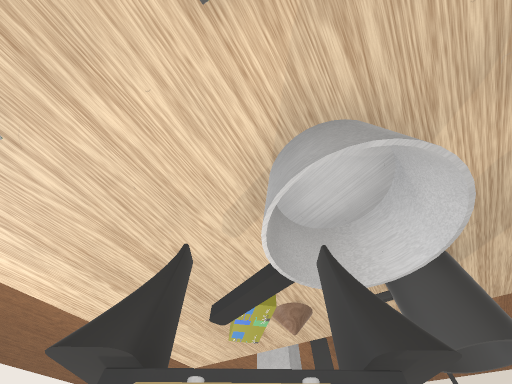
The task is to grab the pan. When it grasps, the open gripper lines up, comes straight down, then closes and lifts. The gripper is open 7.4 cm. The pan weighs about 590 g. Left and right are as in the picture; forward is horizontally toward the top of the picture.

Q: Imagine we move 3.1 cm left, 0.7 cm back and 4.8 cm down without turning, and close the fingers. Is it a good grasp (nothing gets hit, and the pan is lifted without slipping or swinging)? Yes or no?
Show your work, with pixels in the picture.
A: Open fingertips: [170, 210] and [263, 211]
Their height above the table: 4.4 cm
Way in: a finger hits the pan at [264, 241].
Answer: No

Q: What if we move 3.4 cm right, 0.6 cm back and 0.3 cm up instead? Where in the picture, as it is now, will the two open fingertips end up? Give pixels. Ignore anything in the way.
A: [249, 265] and [376, 266]

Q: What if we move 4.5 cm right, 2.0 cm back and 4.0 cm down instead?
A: [265, 229] and [359, 230]

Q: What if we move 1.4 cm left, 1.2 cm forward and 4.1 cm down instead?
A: [183, 195] and [286, 197]

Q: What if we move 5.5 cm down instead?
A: [209, 197] and [301, 198]
